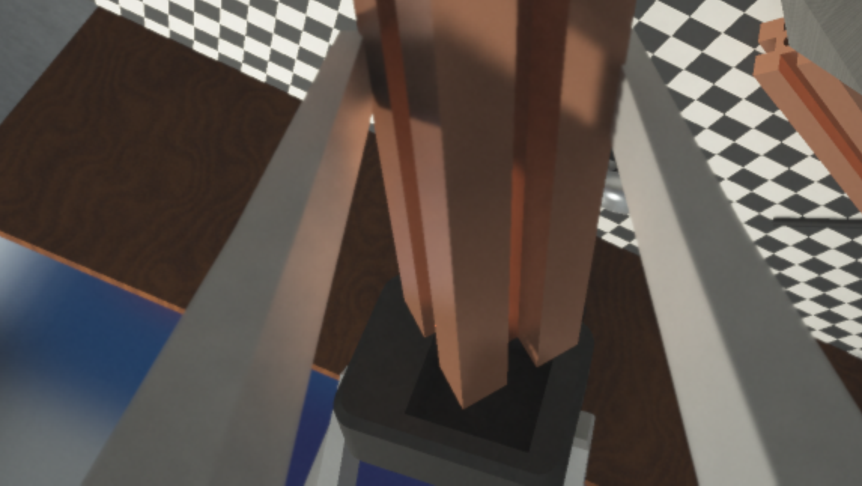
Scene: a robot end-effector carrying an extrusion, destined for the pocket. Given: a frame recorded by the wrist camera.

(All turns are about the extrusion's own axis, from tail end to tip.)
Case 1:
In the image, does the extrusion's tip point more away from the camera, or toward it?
Away

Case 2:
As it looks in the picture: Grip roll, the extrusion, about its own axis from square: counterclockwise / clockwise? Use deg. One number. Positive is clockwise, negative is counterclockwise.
-29

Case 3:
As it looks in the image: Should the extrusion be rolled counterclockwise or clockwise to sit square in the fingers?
Clockwise
